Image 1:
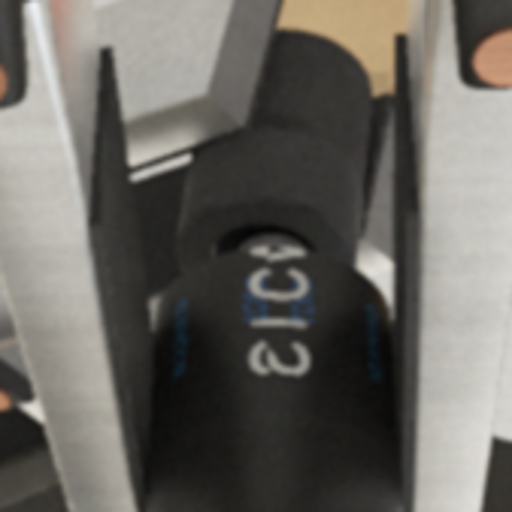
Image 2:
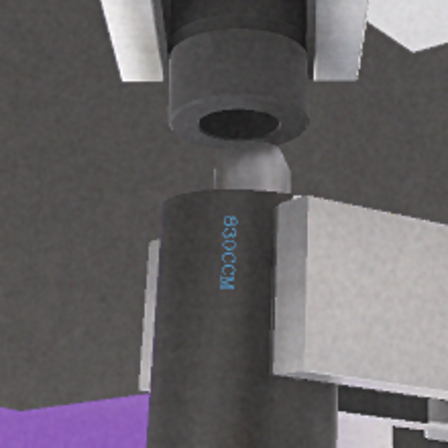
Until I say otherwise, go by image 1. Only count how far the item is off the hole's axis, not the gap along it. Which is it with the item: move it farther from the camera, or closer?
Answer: Move it farther from the camera, 3 mm.
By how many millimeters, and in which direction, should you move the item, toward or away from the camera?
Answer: 3 mm away from the camera
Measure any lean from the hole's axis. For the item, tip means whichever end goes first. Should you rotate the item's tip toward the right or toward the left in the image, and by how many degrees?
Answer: Toward the right, 5.7°
